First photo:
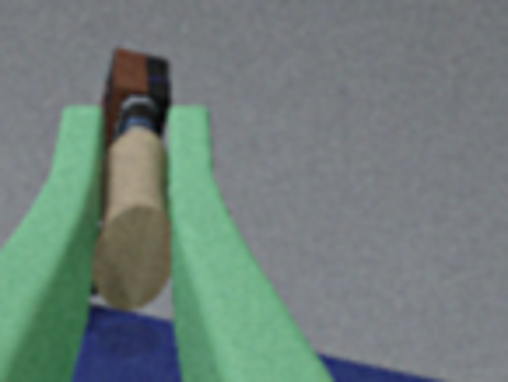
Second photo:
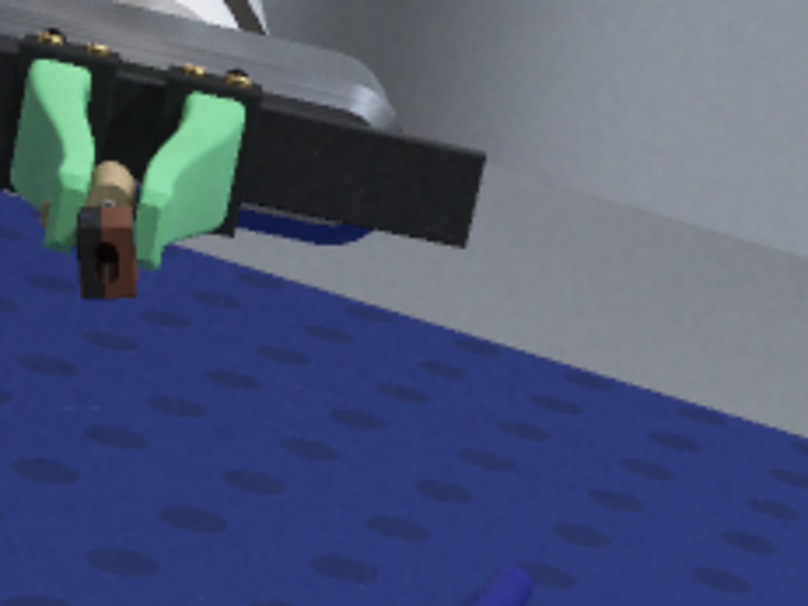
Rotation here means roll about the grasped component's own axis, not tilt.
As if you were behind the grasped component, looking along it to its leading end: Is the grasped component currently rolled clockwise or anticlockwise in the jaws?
clockwise
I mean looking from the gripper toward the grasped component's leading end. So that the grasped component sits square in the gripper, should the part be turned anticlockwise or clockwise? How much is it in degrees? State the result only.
14 deg anticlockwise
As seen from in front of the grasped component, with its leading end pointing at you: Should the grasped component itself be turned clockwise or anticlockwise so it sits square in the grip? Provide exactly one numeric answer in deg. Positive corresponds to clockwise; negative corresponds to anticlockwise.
+14
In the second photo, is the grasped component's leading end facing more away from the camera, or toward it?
toward
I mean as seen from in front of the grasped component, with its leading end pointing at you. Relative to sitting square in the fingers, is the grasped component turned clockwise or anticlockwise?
anticlockwise
